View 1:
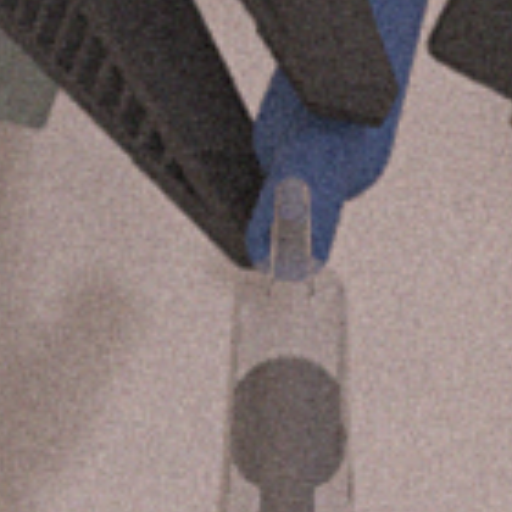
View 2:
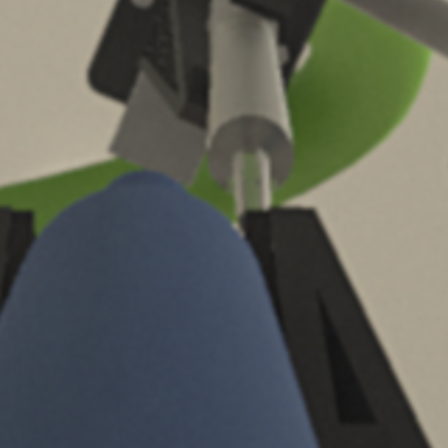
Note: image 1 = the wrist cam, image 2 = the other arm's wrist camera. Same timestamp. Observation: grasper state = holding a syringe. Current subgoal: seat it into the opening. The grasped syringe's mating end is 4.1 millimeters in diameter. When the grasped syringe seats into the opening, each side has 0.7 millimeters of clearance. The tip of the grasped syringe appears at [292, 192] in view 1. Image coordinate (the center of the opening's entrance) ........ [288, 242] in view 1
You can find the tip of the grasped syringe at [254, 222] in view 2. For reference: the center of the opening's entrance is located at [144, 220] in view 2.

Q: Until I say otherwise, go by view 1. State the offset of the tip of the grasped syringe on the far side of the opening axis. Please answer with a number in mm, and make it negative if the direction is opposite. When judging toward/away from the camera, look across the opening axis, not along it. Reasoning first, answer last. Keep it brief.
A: Tip at [292, 192], opening at [288, 242]
Gap along the axis ≈ 11.9 mm
Pushed straight in, it lands at [307, 147]
Its miss has a component of 96.1 px closer to the camera
Scale that way ≈ 8.67 px/mm
Offset = 96.1 / 8.67 = 11.1 mm
So: -11.1

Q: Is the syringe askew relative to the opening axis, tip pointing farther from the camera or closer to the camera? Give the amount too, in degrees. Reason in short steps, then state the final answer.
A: If it were straight, the syringe would be seen about 24° from end-on
It's seen about 23° from end-on
Its back end leans 24 - 23 = 1° closer to the camera, so its tip points farther from the camera
So: 1° farther

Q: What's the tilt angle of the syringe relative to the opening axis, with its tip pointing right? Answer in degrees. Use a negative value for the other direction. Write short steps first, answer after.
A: Tip at [292, 192]
50 mm back along its center line: [287, 454]
If it were straight, that would be at [204, 450]
The difference has a component of 79.6 px right
At about 12.89 px/mm, that's 79.6 / 12.89 = 6.2 mm
Its back end leans asin(6.2 / 50) = 7° that way, so its tip points left
So: -7
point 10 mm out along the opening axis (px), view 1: [275, 283]
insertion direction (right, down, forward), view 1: [0.15, -0.58, 0.80]
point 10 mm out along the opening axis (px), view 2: [145, 201]
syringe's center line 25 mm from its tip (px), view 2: [250, 156]
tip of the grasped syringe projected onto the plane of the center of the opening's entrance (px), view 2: [263, 248]

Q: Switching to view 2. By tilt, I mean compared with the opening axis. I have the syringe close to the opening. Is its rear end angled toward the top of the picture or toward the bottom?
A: Top

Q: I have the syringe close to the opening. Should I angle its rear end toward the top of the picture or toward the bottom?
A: Bottom

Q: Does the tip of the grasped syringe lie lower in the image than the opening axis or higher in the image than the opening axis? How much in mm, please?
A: 2.5 mm lower
